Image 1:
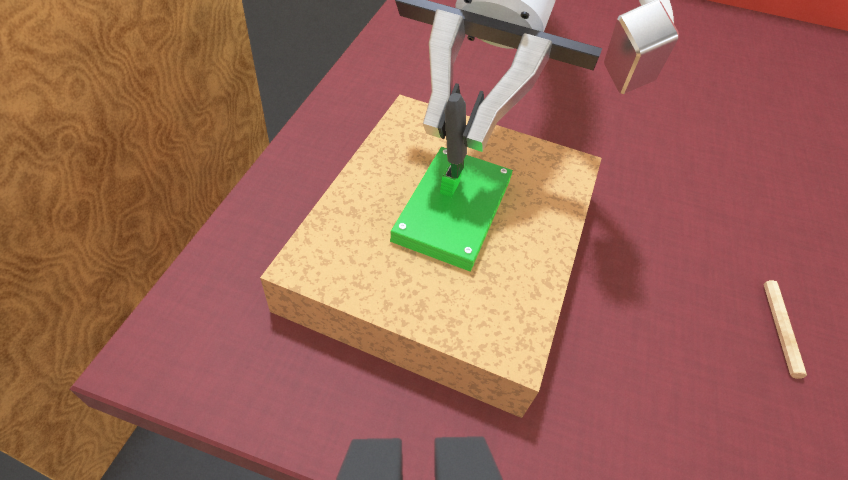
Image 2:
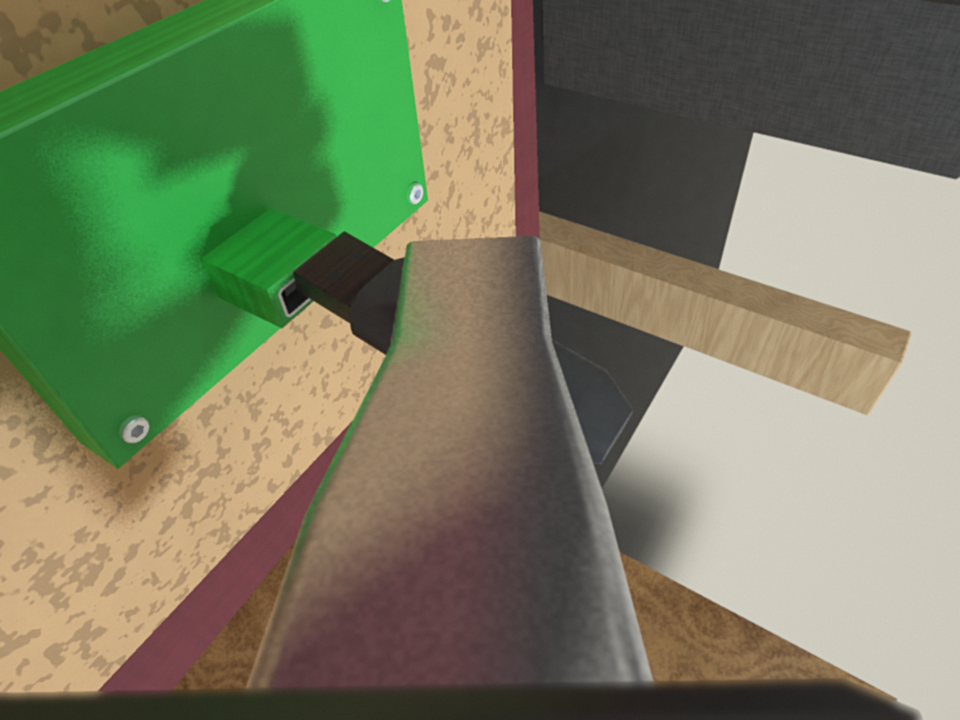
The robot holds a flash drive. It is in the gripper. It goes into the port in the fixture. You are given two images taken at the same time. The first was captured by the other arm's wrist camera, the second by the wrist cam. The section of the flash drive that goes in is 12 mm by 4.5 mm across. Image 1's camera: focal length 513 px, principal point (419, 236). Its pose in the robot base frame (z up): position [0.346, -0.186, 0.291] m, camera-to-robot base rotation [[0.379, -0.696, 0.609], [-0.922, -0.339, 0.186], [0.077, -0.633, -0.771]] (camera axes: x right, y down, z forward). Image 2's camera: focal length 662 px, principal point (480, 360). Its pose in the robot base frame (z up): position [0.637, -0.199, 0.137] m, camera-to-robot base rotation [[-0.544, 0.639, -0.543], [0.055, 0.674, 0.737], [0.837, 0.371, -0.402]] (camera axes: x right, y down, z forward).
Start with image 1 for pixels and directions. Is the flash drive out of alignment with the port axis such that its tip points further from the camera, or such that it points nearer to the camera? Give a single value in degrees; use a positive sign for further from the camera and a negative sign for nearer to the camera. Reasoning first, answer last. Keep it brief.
If it were straight, the flash drive would be seen about 47° from end-on
It's seen about 51° from end-on
Its rear end leans 51 - 47 = 4° further from the camera, so its tip points nearer to the camera
So: -4
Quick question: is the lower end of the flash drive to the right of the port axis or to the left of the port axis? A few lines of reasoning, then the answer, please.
Tip at (457, 172), port at (452, 170)
Gap along the axis ≈ 1.5 mm
Pushed straight in, it lands at (457, 174)
Its miss has a component of 5.3 px to the right
Scale that way ≈ 1.56 px/mm
Offset = 5.3 / 1.56 = 3.4 mm
So: Right
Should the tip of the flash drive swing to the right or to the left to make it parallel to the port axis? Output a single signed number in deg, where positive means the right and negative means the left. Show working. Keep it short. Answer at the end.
Tip at (457, 172)
50 mm back along its center line: (455, 103)
If it were straight, that would be at (469, 107)
The difference has a component of 15.2 px to the left
At about 1.77 px/mm, that's 15.2 / 1.77 = 8.6 mm
Its rear end leans asin(8.6 / 50) = 10° that way, so its tip points to the right
So: -10
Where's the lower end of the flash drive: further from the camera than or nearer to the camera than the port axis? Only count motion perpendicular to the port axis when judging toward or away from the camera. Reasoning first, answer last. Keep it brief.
Image 1: tip at (457, 172), port at (452, 170)
Image 2: tip at (320, 259), port at (311, 281)
Let g be the gap along the axis, d the offset away from image 1's camera, and s the offset to the right in image 1
s ≈ 3.4 mm
In image 1 it looks -0.7 mm out along the axis: 0.74 g + 0.68 d = -0.7
In image 2 it looks -0.1 mm out along the axis: 0.77 g - 0.26 d - 0.58 s = -0.1
Solving: g = 1.5 mm, d = -2.7 mm
So: Nearer
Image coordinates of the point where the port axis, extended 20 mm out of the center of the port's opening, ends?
(456, 146)
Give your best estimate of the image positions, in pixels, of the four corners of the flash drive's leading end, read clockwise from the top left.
(457, 166), (464, 167), (458, 178), (451, 177)
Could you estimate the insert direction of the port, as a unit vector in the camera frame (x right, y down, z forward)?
[-0.08, 0.63, 0.77]
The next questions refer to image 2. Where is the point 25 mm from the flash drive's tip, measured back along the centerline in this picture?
(446, 335)
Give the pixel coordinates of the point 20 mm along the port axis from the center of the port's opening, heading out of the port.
(407, 324)
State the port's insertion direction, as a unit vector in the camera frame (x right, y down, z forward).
[-0.84, -0.37, 0.40]
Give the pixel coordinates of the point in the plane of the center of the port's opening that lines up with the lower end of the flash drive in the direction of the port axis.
(313, 256)
